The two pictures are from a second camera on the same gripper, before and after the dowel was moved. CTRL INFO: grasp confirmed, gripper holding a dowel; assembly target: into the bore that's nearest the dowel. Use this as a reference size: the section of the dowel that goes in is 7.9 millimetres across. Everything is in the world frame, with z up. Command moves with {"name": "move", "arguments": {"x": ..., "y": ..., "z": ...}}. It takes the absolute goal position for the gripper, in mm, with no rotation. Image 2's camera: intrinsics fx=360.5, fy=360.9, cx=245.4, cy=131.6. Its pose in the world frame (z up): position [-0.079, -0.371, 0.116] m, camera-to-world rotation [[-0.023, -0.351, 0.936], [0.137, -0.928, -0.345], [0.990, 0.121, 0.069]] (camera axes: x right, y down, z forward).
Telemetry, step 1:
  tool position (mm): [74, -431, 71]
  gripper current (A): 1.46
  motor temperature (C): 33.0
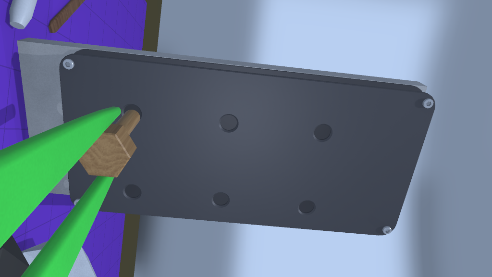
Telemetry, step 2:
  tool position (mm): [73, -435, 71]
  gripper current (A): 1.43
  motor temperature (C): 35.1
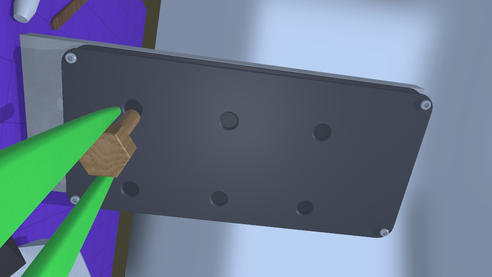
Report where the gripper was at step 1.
[74, -431, 71]
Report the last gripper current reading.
1.43 A
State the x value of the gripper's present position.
73
